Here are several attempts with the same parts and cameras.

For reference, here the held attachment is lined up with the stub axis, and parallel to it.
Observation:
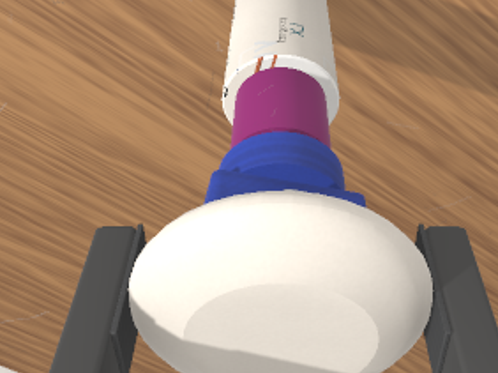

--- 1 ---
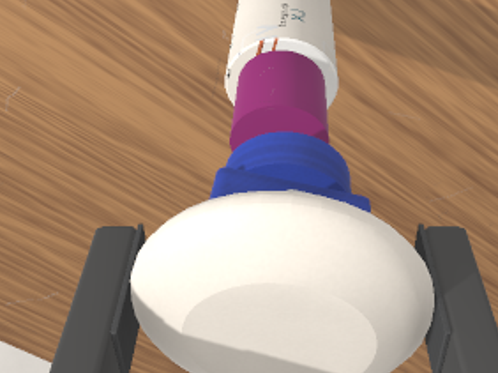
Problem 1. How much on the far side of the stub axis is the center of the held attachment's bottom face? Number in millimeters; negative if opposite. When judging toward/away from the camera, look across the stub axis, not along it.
0.4
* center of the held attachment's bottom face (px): (287, 177)

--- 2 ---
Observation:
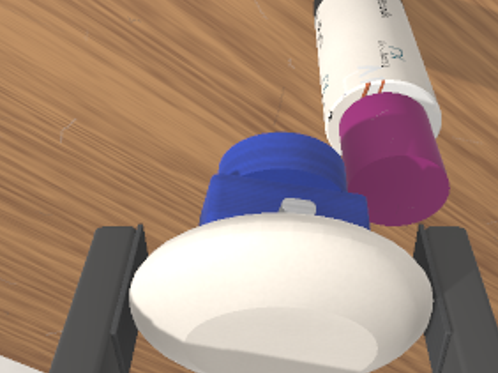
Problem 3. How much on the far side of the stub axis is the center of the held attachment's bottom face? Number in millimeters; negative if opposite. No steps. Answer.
-13.1
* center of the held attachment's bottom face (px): (281, 171)

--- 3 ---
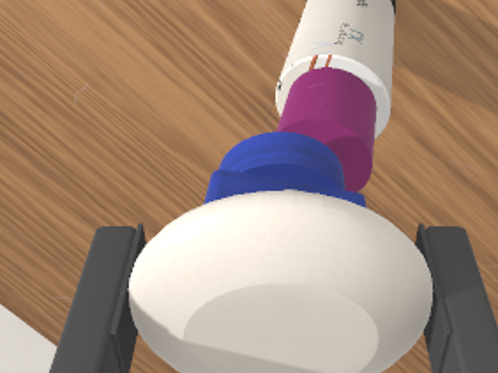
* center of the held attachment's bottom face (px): (280, 177)

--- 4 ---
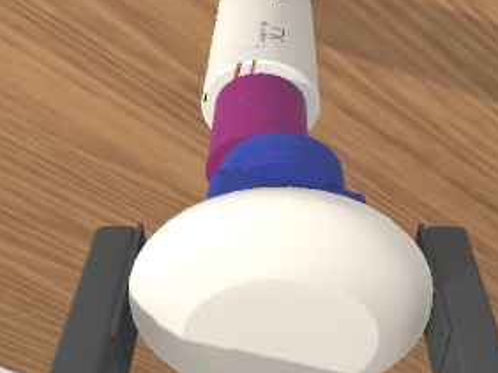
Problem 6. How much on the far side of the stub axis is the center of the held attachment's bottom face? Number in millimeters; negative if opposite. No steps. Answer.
-0.5
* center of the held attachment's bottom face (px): (281, 178)

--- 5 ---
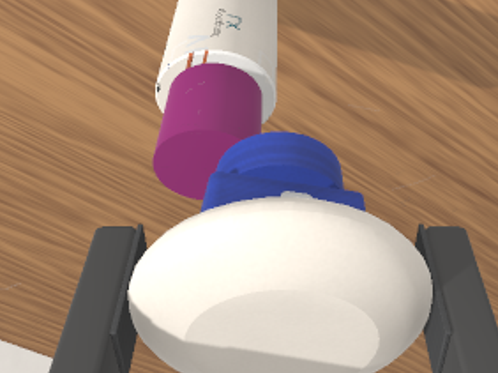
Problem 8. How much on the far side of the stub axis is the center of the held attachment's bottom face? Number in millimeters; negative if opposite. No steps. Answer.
0.9
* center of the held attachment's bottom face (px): (278, 175)

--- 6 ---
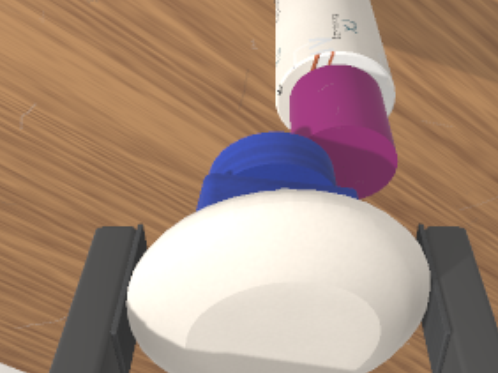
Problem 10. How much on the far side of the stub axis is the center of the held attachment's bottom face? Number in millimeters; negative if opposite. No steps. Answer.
1.4
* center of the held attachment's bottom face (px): (271, 177)
